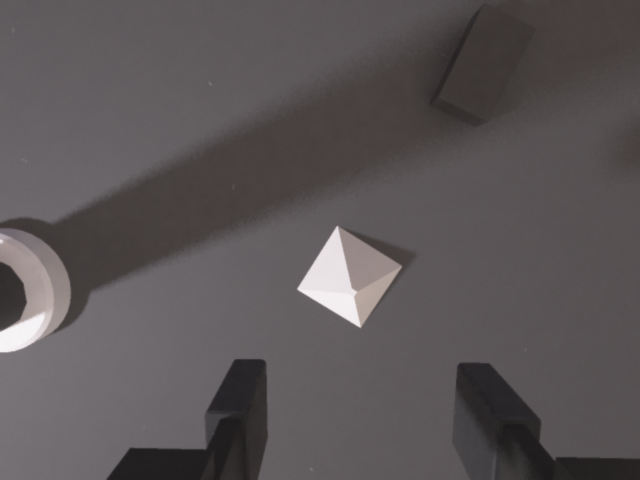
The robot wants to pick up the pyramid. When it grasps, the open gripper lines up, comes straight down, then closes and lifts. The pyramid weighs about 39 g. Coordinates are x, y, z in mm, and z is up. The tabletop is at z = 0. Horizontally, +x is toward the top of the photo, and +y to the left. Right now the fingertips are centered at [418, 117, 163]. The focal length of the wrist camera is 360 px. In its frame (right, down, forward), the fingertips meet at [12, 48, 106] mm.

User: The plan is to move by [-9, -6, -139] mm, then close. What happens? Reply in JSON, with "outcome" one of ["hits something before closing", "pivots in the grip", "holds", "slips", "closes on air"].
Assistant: {"outcome": "slips"}
